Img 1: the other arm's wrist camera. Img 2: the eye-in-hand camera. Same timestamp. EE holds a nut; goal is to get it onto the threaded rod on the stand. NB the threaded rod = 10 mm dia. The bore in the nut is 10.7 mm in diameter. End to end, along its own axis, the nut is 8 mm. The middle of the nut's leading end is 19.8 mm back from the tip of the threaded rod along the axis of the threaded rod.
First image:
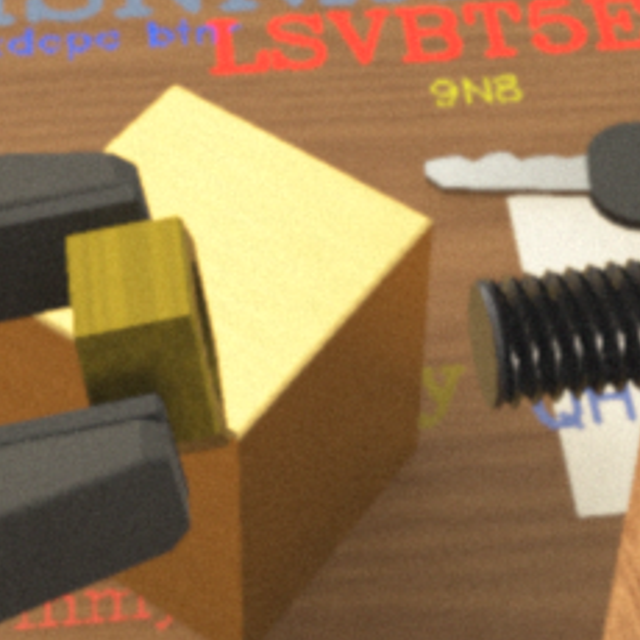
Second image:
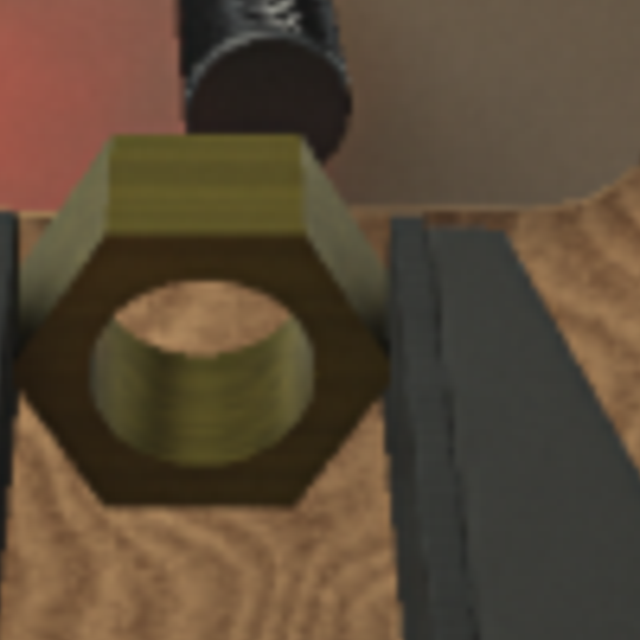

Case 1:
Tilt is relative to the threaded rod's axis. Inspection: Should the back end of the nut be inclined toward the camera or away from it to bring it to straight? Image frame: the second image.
The back end should be inclined 8° toward the camera.
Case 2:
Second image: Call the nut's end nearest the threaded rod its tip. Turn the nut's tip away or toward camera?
away
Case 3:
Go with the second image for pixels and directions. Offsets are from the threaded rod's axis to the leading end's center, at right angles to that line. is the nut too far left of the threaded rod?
yes
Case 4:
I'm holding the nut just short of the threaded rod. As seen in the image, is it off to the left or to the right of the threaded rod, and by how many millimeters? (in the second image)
To the left, 4.3 mm
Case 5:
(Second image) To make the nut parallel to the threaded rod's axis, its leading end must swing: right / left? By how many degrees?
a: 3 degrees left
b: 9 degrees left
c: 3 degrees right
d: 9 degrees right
a
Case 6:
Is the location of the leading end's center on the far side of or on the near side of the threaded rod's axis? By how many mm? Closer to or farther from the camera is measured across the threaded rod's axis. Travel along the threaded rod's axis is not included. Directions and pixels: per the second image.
0.9 mm to the near side
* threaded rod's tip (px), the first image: (482, 345)
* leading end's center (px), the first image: (206, 331)
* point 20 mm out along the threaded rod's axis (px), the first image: (212, 382)
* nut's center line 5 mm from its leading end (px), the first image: (139, 344)
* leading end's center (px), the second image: (203, 267)
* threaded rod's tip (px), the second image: (268, 111)
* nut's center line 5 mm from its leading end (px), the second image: (202, 329)
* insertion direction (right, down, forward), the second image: [-0.10, -0.26, 0.96]
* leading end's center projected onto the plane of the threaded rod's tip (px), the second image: (191, 105)
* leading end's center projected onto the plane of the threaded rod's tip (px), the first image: (469, 295)
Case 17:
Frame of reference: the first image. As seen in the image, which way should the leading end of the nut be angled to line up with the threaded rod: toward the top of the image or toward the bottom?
bottom
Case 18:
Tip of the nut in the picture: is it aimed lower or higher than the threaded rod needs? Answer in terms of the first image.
higher
